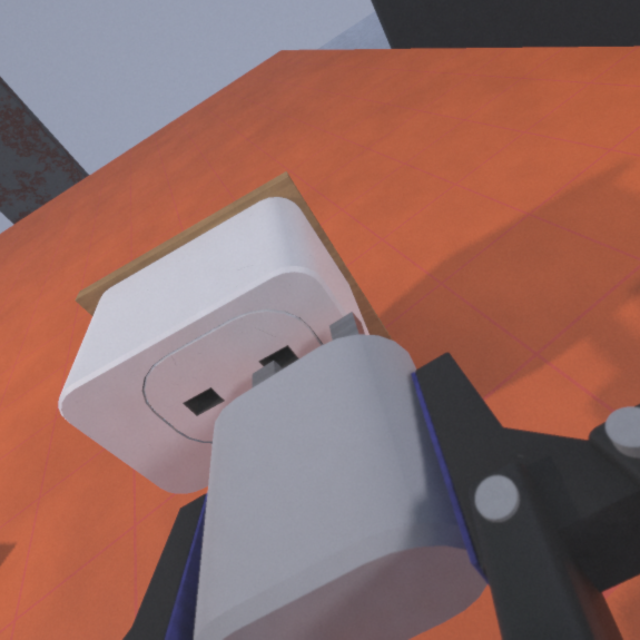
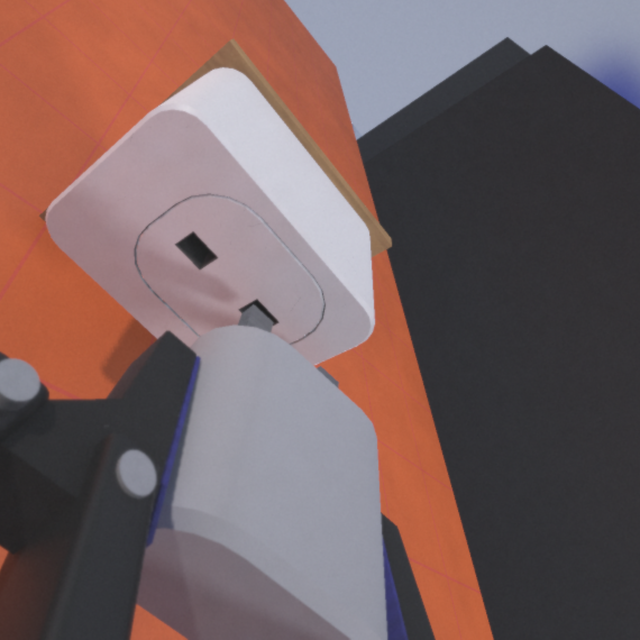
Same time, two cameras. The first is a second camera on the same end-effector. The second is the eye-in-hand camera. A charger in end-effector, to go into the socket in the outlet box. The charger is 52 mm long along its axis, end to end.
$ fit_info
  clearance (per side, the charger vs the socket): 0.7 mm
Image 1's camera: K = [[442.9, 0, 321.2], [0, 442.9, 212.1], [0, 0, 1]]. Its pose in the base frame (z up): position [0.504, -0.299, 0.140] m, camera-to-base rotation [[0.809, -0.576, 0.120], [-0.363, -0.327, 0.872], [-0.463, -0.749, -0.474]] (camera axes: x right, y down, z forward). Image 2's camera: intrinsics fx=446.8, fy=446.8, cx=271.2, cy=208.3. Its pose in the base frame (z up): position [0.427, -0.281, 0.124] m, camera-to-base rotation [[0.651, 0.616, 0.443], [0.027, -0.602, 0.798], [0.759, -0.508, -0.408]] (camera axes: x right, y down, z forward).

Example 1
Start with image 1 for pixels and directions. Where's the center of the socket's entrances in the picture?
(241, 381)
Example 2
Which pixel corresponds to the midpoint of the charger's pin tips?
(305, 346)
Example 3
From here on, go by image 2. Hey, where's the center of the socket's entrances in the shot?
(228, 284)
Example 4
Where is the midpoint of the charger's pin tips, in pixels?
(291, 347)
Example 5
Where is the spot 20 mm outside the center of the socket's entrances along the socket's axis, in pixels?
(203, 347)
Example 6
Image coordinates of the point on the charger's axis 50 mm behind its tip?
(243, 607)
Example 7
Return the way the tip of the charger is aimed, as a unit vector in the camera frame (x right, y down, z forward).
[0.17, -0.41, 0.90]
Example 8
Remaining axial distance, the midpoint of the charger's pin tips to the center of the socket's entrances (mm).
4 mm
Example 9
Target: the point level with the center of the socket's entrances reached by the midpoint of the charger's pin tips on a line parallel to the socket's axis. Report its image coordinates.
(293, 334)
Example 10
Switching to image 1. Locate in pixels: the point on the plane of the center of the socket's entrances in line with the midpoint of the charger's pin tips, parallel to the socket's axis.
(303, 334)
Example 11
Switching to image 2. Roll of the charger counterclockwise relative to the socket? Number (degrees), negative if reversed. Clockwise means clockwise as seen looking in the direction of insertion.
6
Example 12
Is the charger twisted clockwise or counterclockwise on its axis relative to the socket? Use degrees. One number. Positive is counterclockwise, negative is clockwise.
6
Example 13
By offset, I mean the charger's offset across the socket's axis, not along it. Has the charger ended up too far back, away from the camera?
Yes
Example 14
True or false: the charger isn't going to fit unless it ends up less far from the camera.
True
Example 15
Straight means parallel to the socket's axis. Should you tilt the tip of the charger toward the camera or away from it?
toward
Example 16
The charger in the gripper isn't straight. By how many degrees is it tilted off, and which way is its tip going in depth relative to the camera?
3°, tip away from the camera
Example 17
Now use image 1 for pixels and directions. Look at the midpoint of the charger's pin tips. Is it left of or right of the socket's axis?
Right
